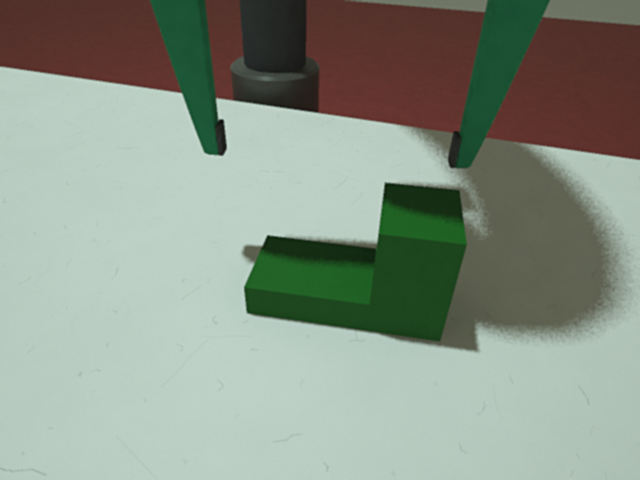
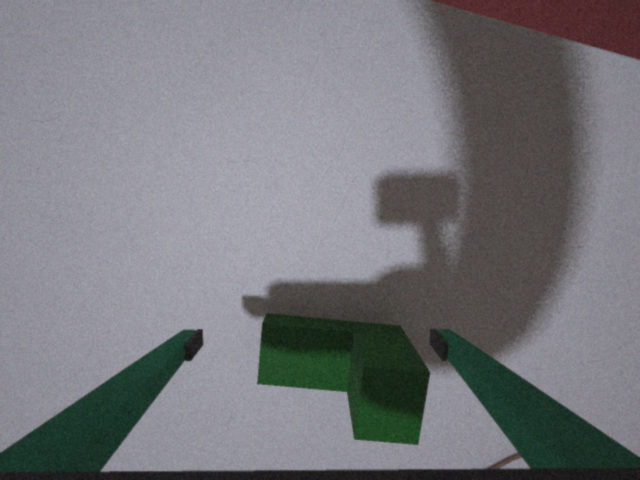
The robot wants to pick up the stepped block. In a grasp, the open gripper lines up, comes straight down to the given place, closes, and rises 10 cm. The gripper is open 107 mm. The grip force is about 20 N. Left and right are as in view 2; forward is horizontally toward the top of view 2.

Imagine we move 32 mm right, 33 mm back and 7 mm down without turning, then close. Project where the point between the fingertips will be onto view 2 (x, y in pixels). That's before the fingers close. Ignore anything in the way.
(380, 390)

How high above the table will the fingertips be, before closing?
50 mm

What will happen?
It's held firmly, and lifts cleanly.

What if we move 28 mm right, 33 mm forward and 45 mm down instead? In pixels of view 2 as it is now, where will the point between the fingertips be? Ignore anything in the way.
(363, 250)

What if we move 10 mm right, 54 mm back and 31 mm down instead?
(333, 398)

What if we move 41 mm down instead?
(317, 305)

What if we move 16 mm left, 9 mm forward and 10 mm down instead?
(284, 309)

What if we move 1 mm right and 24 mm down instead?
(319, 316)

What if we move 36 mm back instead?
(317, 404)
